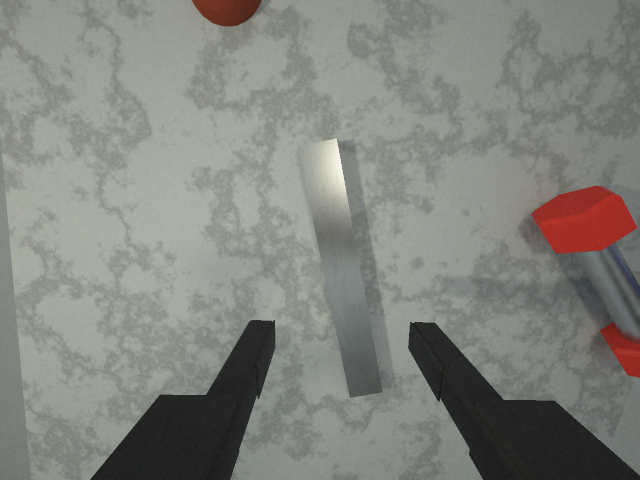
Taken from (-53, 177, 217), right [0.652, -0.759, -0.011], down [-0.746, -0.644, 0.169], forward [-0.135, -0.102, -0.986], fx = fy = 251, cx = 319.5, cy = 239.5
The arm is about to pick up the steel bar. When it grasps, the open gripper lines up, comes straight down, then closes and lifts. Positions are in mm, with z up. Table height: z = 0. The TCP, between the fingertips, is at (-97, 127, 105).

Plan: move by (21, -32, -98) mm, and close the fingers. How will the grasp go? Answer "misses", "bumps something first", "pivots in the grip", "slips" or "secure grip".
bumps something first

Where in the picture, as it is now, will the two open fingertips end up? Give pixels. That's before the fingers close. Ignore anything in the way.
(339, 279) and (414, 279)

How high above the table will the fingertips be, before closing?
7 mm

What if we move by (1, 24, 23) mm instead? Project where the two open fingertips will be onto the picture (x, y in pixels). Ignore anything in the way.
(217, 325) and (385, 327)

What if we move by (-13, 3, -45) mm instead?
(272, 307) and (369, 308)

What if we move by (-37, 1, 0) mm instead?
(227, 382) and (356, 384)

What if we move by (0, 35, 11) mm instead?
(206, 298) and (358, 299)

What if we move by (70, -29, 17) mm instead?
(435, 277) and (600, 279)

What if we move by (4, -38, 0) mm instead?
(338, 373) and (469, 374)

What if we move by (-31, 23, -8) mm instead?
(207, 339) and (330, 340)
